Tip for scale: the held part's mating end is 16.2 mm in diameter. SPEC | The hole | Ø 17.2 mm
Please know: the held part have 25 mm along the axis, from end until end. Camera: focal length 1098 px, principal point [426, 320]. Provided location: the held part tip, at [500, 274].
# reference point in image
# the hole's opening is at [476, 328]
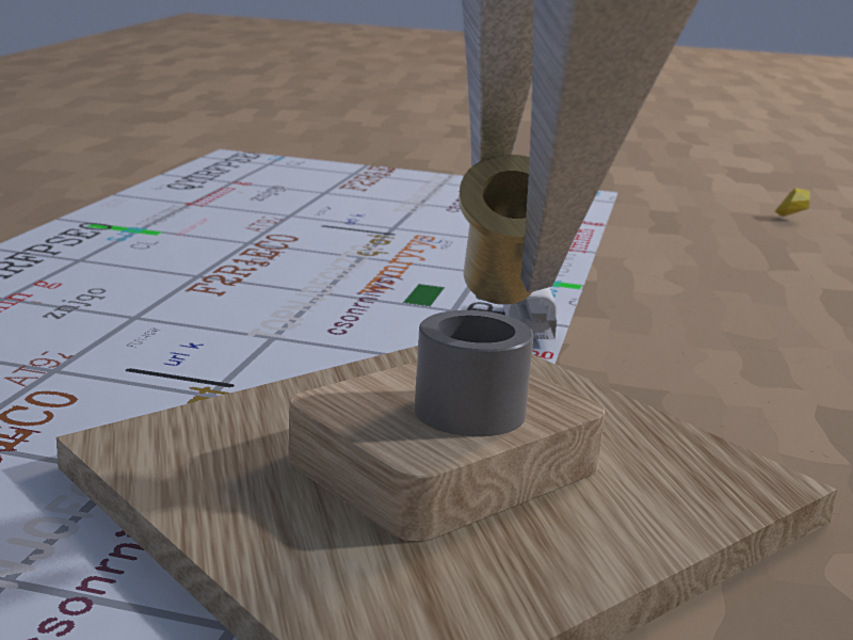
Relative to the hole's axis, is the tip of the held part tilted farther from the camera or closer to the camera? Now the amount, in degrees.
farther, 34°
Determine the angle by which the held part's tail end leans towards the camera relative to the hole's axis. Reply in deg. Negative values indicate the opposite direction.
34
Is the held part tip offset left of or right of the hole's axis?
right
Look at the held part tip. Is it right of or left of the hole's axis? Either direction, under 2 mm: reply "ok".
right
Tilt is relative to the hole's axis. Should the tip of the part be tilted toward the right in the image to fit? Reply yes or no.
yes
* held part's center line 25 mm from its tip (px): [514, 195]
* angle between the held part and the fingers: 0°
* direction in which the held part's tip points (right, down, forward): [-0.05, 0.59, 0.81]
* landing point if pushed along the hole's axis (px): [496, 329]
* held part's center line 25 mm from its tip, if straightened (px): [510, 159]
